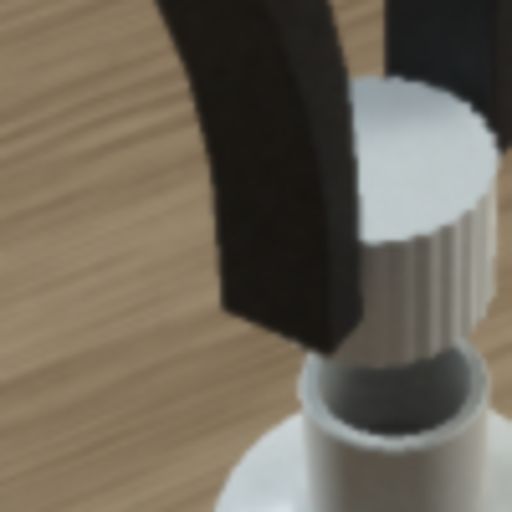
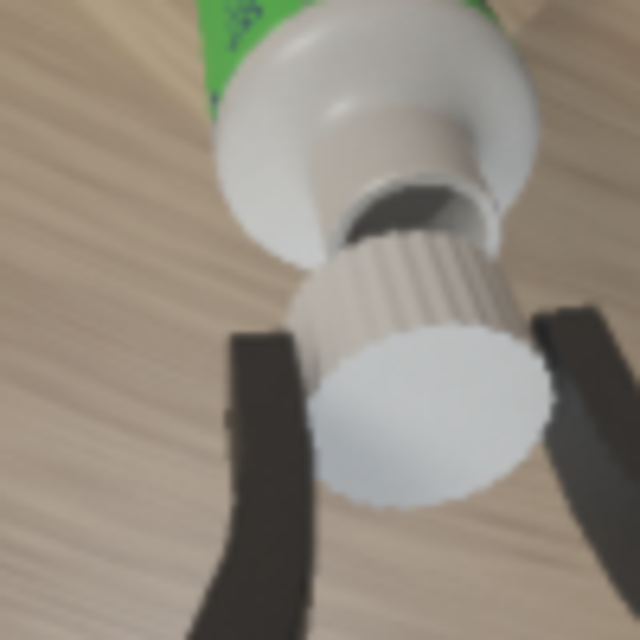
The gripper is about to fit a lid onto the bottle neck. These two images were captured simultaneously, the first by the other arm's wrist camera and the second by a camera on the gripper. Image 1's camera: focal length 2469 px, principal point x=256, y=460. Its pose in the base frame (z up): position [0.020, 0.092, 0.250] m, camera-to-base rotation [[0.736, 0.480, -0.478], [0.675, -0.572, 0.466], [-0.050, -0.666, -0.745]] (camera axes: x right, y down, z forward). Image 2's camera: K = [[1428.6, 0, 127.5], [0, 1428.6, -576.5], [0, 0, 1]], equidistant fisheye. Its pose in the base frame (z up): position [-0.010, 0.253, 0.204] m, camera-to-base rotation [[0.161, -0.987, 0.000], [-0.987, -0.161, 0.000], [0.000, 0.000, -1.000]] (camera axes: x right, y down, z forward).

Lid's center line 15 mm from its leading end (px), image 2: x=427, y=419
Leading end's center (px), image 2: x=399, y=323
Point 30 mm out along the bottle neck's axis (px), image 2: x=481, y=430
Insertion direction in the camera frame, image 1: [0.05, 0.67, 0.74]
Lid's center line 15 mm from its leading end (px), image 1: x=372, y=159
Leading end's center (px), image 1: x=374, y=282
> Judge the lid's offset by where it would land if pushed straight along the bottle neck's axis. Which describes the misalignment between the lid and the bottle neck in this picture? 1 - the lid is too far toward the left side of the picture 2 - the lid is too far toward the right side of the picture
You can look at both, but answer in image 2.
1
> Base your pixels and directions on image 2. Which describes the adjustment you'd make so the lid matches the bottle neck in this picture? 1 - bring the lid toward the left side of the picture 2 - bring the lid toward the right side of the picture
2
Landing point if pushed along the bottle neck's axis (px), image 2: x=384, y=277
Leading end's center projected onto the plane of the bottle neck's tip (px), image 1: x=376, y=346
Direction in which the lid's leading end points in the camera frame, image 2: [0.00, 0.00, 1.00]
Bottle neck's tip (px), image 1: x=394, y=379
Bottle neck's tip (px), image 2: x=416, y=244
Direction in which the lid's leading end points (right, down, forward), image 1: [0.05, 0.67, 0.74]
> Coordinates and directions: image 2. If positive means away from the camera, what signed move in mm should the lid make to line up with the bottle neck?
-2.7 mm
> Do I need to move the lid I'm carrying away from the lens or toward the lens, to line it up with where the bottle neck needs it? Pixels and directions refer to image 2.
I need to move it toward the lens.
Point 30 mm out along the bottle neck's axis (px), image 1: x=391, y=134
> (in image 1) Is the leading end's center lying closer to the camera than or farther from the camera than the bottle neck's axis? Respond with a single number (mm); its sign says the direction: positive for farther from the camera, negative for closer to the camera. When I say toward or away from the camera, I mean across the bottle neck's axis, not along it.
4.4
